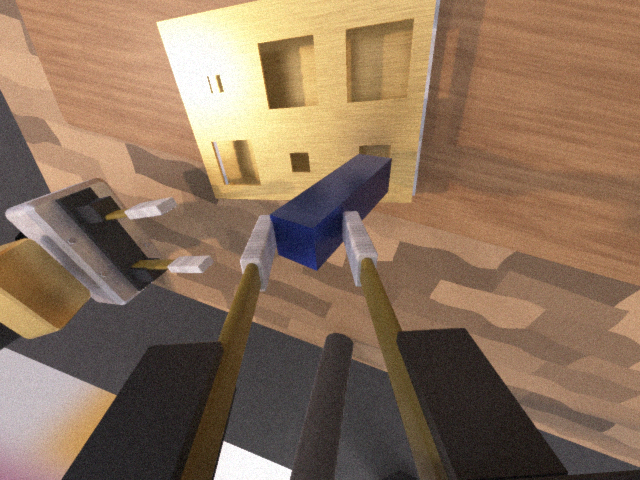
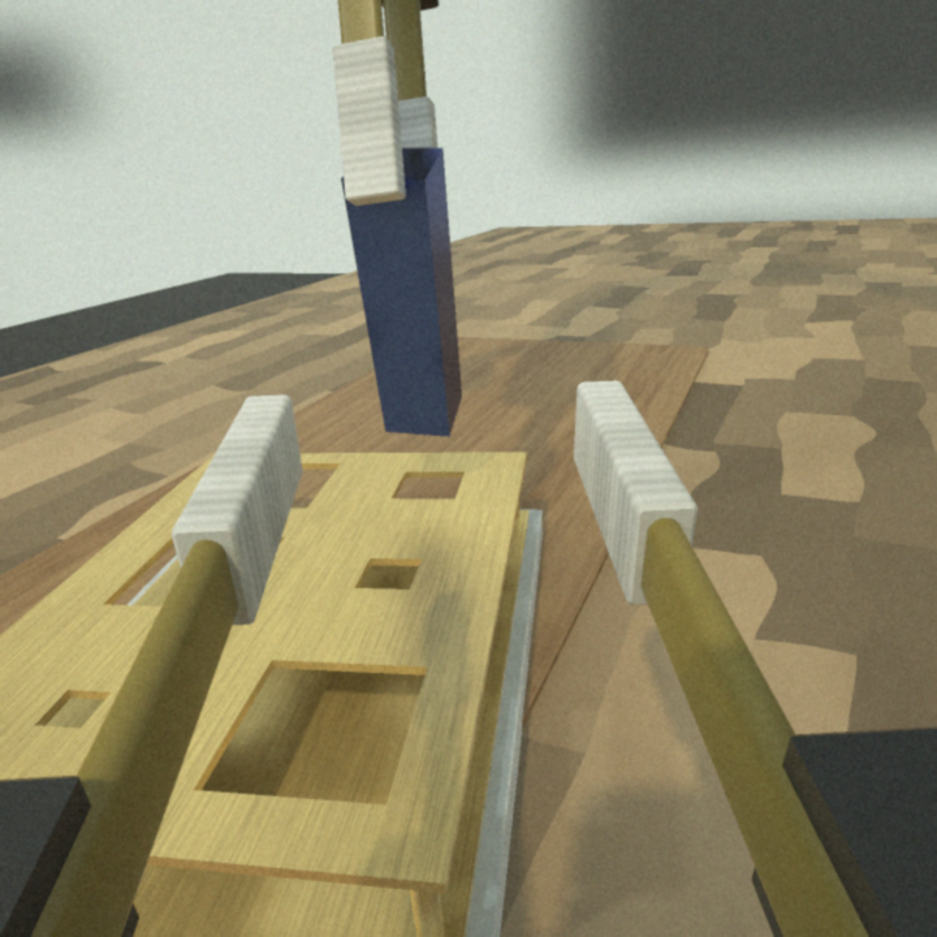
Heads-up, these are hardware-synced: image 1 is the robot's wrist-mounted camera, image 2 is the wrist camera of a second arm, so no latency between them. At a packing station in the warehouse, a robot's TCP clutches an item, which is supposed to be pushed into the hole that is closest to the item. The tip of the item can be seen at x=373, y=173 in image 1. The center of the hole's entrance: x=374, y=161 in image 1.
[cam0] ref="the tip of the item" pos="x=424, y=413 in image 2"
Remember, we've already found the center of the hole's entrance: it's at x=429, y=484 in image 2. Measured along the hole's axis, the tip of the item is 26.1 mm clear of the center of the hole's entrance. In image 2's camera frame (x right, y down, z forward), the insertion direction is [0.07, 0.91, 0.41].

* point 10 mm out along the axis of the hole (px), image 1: x=373, y=165
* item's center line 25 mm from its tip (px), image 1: x=356, y=188
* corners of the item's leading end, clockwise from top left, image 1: x=358, y=153, x=392, y=158, x=388, y=191, x=357, y=185
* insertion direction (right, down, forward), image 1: [0.25, -0.53, 0.81]
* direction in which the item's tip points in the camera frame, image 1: [0.54, -0.53, 0.65]
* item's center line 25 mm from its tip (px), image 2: x=417, y=352
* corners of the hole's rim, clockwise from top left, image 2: x=405, y=471, x=465, y=471, x=455, y=499, x=390, y=498
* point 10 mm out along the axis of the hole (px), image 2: x=426, y=458
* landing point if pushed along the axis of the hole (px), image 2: x=431, y=482
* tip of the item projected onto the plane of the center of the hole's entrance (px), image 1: x=376, y=162
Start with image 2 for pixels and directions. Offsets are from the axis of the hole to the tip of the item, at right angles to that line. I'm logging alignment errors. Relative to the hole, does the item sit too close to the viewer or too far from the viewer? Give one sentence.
It sits too far from the viewer.
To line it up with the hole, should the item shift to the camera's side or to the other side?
the camera's side
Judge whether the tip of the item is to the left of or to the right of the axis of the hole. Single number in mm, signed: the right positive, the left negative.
1
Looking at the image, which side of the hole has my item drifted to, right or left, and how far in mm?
Right, 1 mm
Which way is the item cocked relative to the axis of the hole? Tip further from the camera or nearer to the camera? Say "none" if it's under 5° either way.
further
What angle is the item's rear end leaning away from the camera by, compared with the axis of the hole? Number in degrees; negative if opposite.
-19
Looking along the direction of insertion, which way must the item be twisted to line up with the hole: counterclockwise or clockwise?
counterclockwise
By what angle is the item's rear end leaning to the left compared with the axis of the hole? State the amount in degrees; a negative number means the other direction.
1
